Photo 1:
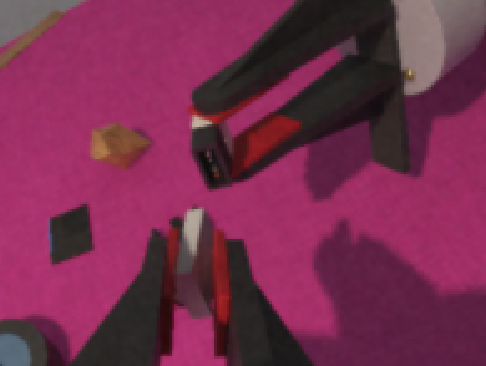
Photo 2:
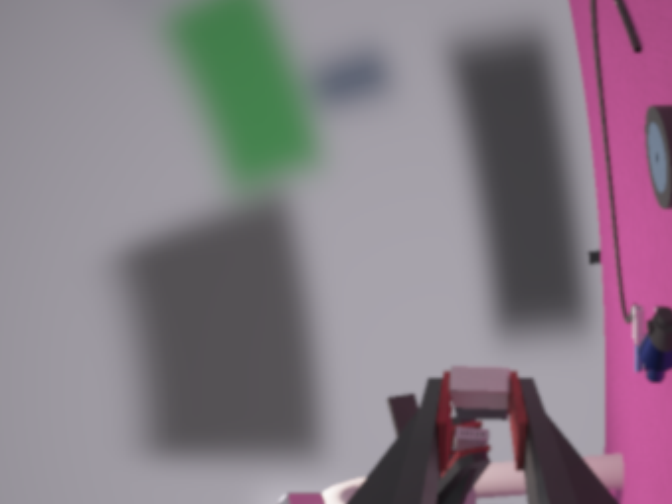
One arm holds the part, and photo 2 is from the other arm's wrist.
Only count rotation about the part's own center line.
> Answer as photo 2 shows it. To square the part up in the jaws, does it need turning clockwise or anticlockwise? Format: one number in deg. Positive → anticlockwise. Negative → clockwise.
+21.4

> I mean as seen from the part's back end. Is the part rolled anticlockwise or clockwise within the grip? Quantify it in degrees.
anticlockwise, 21.4°
